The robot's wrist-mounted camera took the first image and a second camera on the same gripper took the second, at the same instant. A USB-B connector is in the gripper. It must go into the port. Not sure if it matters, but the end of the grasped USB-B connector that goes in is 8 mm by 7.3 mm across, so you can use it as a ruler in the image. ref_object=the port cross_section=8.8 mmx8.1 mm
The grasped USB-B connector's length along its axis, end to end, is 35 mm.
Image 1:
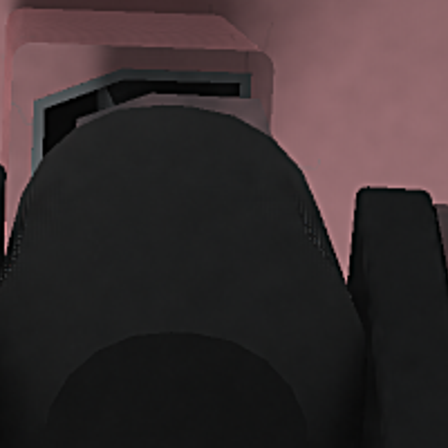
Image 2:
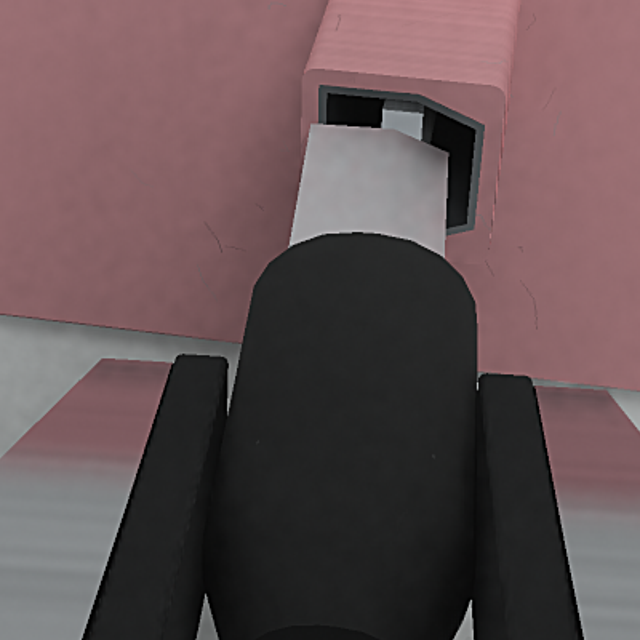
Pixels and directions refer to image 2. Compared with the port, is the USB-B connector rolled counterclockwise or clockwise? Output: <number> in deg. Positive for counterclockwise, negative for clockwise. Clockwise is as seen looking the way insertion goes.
-0.4
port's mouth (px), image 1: (138, 184)
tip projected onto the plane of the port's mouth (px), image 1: (159, 181)

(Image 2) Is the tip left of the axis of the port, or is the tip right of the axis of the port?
left

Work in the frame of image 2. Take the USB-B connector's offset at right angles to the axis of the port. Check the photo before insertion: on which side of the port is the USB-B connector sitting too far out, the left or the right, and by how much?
The left, 0.9 mm

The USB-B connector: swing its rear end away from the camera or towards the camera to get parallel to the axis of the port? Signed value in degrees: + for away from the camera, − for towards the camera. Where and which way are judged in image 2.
2.3

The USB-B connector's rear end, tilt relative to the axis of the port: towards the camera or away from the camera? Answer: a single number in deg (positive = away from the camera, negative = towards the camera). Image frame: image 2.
-2.3
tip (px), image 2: (376, 191)
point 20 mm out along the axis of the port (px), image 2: (342, 406)

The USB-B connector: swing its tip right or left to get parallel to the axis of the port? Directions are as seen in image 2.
right

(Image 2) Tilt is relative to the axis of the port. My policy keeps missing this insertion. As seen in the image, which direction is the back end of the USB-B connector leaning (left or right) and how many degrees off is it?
Right, 4.2 degrees
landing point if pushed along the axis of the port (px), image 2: (381, 170)
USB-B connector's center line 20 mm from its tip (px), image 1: (169, 316)
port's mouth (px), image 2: (397, 169)

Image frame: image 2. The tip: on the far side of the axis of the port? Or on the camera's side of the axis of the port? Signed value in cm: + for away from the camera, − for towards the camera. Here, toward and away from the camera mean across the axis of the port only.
0.03
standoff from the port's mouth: 0.21 cm
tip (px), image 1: (164, 190)
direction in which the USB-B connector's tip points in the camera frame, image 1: [0.03, -0.19, 0.98]
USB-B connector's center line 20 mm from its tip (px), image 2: (351, 431)
